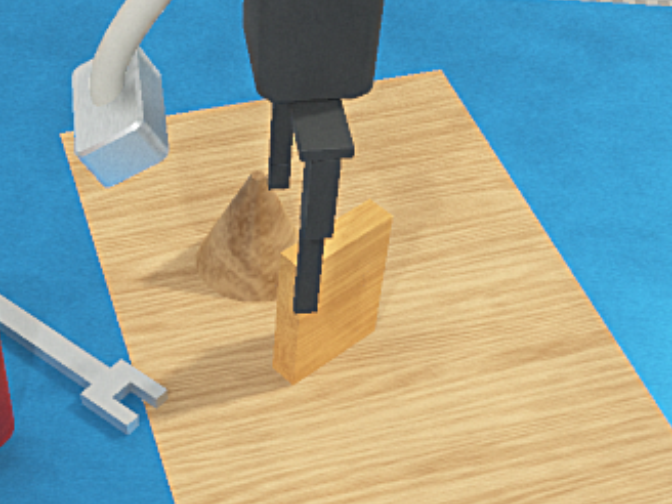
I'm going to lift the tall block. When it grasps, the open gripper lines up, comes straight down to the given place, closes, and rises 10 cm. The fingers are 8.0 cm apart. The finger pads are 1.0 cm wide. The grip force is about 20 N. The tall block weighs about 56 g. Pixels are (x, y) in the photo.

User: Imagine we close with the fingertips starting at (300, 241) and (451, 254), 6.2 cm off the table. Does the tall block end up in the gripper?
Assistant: No.
